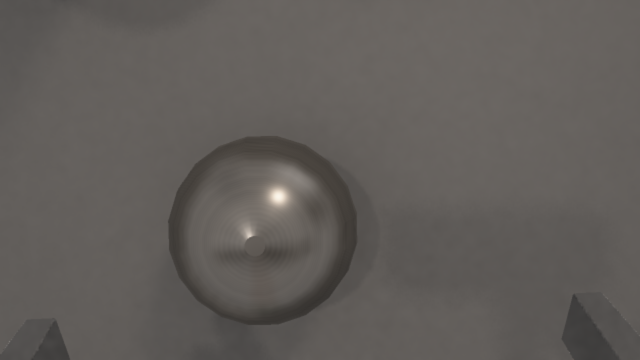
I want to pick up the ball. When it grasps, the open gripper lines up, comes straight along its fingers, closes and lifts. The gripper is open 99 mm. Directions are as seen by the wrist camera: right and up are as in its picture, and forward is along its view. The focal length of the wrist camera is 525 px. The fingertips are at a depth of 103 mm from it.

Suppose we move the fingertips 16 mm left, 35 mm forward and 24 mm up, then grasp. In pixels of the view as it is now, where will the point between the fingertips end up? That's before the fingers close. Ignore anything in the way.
(258, 201)

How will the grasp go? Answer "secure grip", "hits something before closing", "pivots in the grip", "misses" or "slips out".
secure grip
